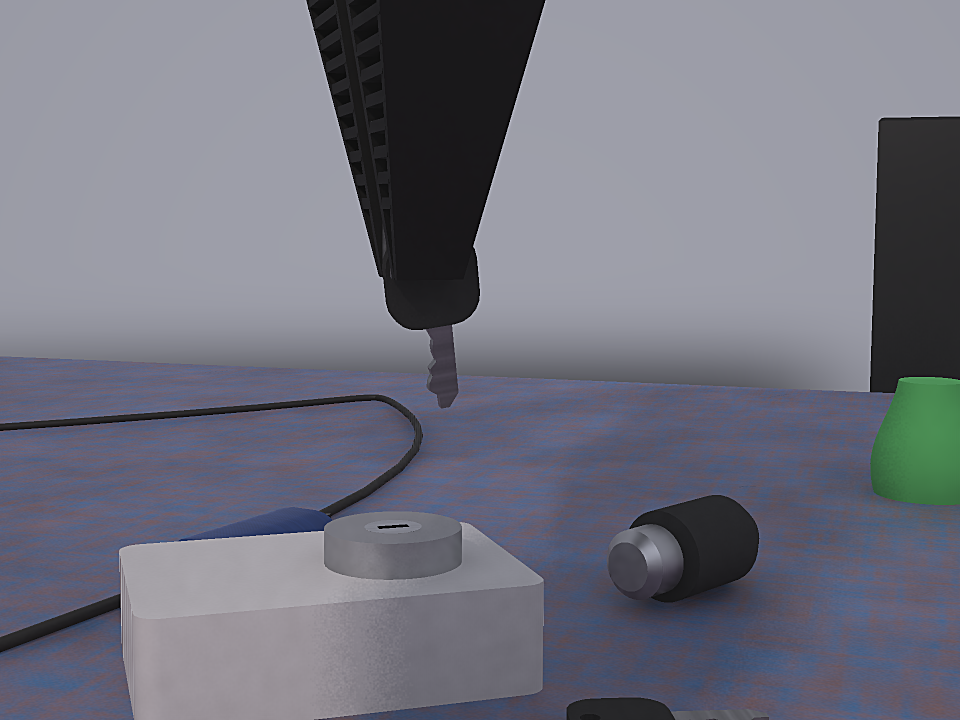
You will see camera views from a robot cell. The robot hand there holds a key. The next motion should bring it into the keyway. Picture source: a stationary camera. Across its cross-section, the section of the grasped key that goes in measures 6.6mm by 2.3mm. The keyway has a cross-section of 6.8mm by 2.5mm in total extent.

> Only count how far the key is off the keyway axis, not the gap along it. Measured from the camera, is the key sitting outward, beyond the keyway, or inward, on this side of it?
Outward

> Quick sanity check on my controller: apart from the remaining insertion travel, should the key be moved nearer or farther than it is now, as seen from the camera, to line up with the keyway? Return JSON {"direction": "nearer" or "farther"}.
{"direction": "nearer"}

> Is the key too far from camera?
Yes

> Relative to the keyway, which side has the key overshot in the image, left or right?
Right

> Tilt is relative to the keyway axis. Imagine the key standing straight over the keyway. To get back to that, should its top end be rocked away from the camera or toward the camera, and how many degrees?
Away from the camera, 12 degrees.

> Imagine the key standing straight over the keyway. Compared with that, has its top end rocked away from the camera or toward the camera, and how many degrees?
Toward the camera, 12 degrees.

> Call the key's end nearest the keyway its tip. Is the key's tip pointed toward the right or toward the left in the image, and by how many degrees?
Toward the right, 6°
